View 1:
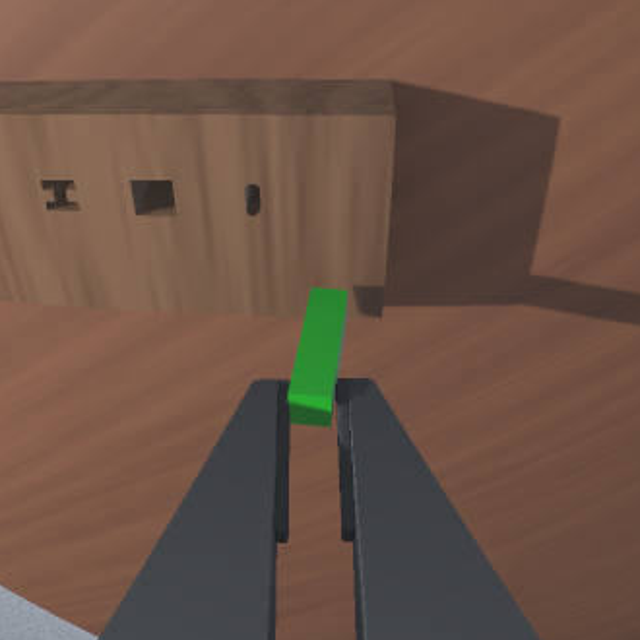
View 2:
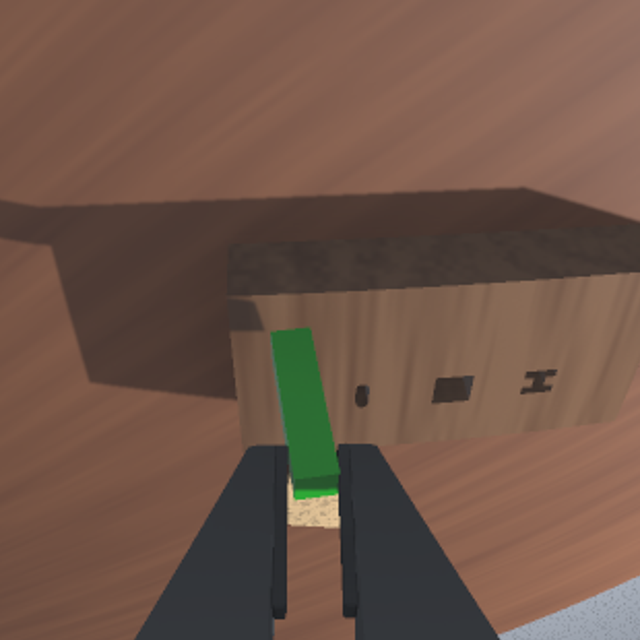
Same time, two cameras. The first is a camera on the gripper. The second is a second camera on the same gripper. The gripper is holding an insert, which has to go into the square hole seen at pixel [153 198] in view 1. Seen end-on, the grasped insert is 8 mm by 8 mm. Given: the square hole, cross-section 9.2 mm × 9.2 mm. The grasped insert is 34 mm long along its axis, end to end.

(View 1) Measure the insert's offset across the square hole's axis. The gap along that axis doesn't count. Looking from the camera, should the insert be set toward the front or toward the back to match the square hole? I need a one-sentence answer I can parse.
It should be set toward the front.
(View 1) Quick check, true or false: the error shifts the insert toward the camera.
False
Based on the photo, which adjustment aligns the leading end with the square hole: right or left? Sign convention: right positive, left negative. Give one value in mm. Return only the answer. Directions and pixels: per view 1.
-41.5
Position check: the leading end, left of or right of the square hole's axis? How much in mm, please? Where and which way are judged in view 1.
right, 41.5 mm
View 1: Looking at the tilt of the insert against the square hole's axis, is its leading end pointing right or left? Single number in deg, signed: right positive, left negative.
+6
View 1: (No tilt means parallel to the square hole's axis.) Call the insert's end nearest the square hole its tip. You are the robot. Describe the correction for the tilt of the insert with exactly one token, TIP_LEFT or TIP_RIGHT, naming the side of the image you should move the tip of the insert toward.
TIP_LEFT
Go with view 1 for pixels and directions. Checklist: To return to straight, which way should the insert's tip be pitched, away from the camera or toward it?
The tip should be pitched 4° toward the camera.
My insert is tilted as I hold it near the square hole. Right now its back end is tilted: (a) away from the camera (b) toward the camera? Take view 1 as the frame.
b
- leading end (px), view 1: (329, 303)
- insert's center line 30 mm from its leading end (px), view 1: (312, 397)
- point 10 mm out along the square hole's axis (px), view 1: (142, 226)
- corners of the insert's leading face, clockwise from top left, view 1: (311, 287), (347, 289), (346, 318), (311, 316)
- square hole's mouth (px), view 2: (452, 389)
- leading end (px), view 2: (290, 341)
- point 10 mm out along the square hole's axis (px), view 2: (461, 423)
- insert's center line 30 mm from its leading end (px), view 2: (313, 469)
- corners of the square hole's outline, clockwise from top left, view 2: (435, 378), (474, 375), (468, 400), (431, 403)
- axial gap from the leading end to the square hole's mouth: 4.7 mm
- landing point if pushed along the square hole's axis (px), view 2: (289, 325)
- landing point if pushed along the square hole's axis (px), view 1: (329, 289)
